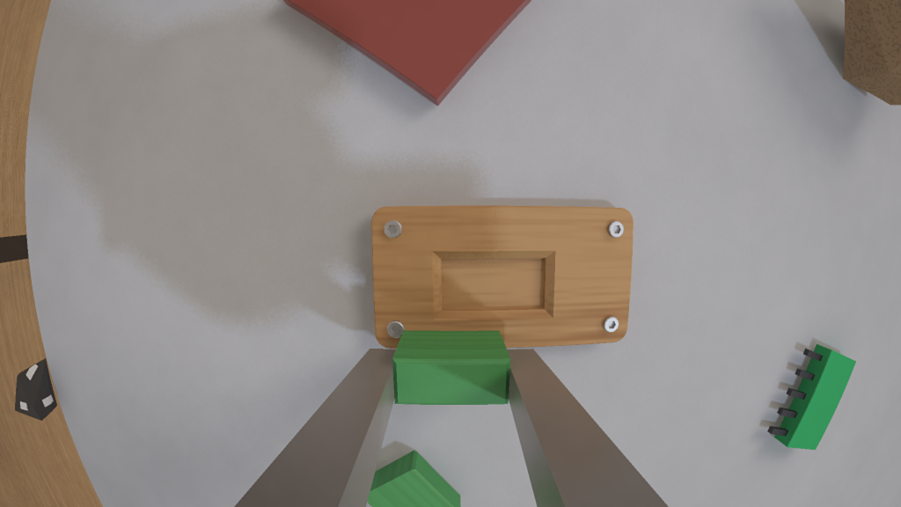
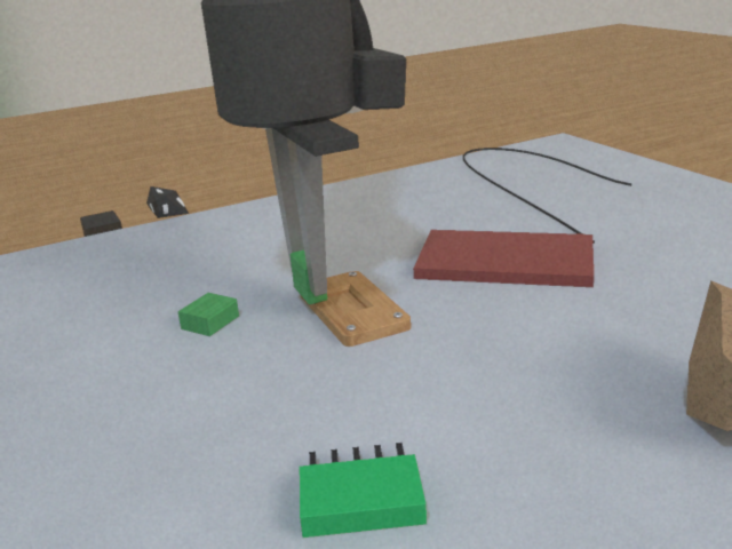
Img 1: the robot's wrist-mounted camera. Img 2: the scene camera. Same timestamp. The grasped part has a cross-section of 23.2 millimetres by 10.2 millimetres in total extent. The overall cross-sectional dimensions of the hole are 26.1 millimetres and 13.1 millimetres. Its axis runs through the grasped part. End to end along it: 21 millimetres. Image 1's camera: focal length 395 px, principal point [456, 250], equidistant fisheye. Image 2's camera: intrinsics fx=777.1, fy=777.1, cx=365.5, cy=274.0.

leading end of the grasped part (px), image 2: [310, 294]
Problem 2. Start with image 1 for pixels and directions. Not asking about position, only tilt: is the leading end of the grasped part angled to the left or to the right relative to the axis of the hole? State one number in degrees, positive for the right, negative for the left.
0
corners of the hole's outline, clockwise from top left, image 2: [325, 292], [348, 286], [368, 305], [344, 312]
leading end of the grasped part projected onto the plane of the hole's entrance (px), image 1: [451, 346]
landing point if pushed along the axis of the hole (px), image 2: [310, 297]
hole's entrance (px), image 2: [346, 298]
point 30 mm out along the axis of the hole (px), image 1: [513, 319]
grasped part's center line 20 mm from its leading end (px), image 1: [451, 383]
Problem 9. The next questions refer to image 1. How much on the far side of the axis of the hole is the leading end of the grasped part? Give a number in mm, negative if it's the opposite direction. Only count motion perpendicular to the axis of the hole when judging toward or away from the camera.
13.2
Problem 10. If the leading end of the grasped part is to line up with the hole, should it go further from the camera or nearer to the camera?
nearer
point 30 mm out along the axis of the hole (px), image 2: [342, 244]
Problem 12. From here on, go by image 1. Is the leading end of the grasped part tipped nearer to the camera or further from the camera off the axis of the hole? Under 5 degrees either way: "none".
none
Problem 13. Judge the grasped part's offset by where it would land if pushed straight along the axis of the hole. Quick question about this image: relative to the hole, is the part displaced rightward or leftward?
It's displaced leftward.
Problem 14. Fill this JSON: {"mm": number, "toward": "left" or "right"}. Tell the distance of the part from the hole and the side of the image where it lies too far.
{"mm": 13.4, "toward": "left"}
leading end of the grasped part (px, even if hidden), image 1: [451, 349]
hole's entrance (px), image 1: [494, 286]
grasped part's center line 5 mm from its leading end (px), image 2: [309, 285]
